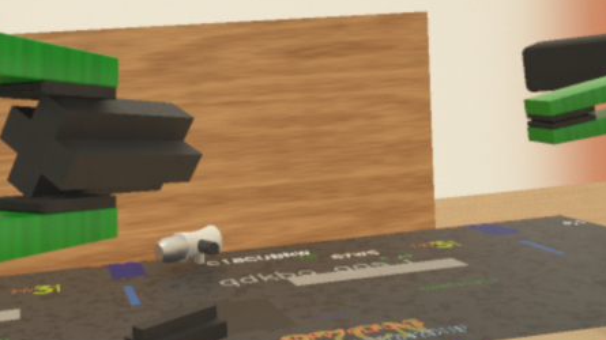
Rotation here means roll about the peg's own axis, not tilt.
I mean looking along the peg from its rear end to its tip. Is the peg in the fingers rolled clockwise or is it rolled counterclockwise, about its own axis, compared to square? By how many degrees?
clockwise, 29.7°

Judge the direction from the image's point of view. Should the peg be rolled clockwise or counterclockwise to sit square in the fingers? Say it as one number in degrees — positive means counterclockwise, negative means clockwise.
29.7
